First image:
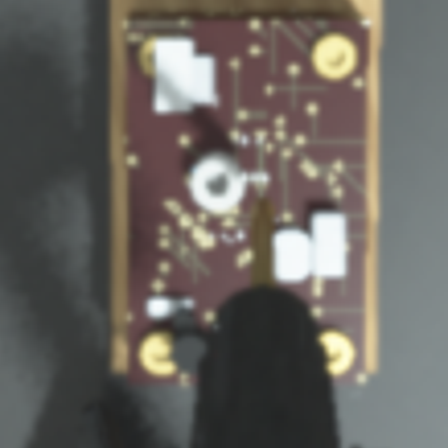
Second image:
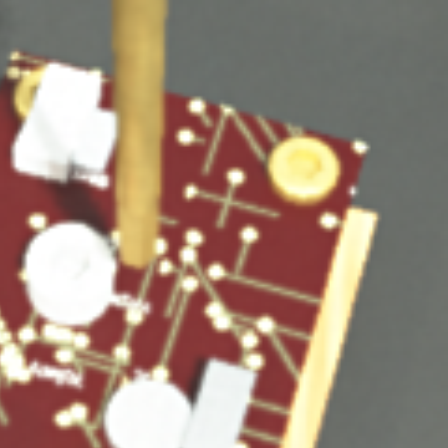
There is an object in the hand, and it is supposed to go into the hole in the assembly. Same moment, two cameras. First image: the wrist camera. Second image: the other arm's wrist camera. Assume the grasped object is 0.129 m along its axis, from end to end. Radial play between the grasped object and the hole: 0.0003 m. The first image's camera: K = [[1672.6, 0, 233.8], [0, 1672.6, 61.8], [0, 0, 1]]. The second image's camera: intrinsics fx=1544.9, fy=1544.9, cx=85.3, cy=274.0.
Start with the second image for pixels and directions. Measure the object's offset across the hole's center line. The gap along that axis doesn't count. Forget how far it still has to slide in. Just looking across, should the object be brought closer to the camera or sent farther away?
farther away
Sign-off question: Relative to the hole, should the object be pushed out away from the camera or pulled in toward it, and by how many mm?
Out away from the camera, 4 mm
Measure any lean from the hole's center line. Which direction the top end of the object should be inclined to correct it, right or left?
It should be inclined to the right.
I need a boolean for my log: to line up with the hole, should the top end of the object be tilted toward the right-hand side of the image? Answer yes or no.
yes
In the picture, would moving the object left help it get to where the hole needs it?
Yes
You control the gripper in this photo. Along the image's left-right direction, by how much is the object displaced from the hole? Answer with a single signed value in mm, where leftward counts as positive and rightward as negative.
-6 mm
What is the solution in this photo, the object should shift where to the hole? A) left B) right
A
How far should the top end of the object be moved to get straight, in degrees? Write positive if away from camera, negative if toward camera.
+2°
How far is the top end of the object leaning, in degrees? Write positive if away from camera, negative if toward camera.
-2°
